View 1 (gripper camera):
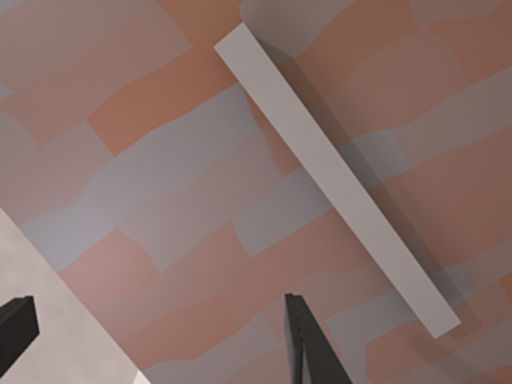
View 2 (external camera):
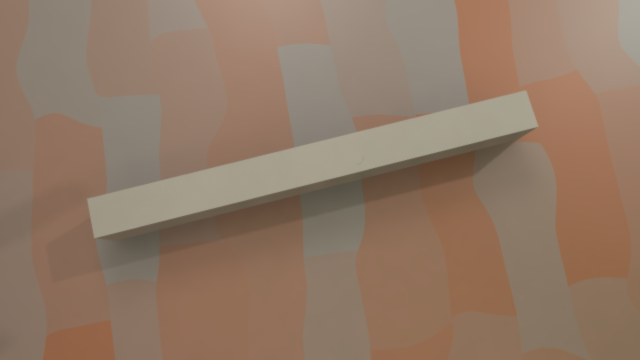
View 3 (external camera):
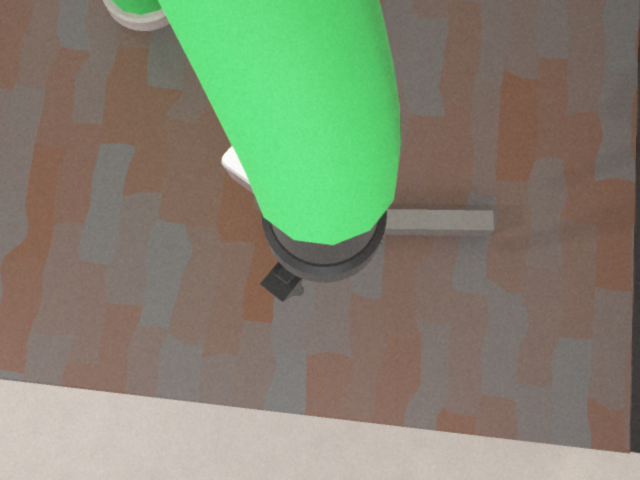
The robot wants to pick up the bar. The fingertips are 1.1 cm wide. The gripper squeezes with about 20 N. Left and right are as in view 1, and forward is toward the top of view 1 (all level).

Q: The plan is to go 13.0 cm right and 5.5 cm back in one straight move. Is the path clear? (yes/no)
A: yes
